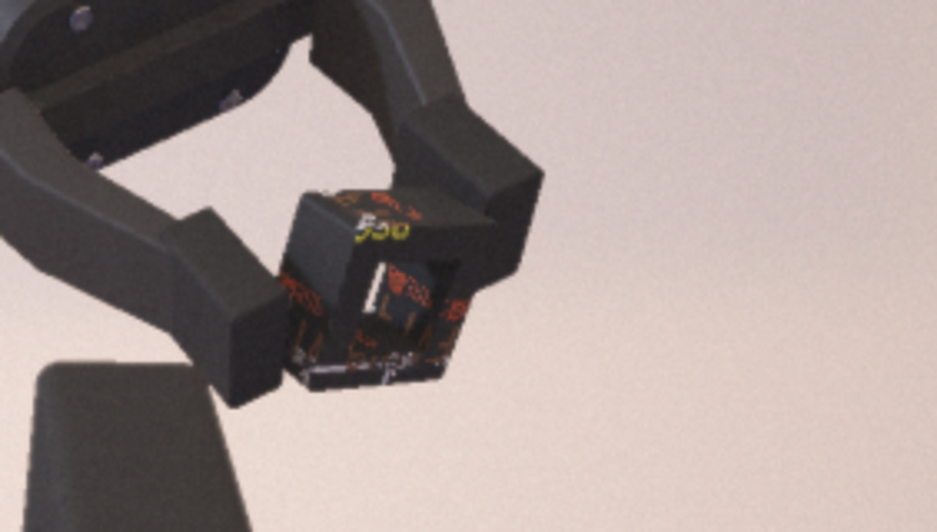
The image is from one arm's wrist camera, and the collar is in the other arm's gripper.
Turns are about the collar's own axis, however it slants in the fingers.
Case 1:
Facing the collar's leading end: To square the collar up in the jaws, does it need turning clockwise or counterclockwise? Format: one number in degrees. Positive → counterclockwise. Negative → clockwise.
24
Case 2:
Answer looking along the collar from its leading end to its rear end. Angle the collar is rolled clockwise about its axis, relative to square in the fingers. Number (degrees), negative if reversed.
24
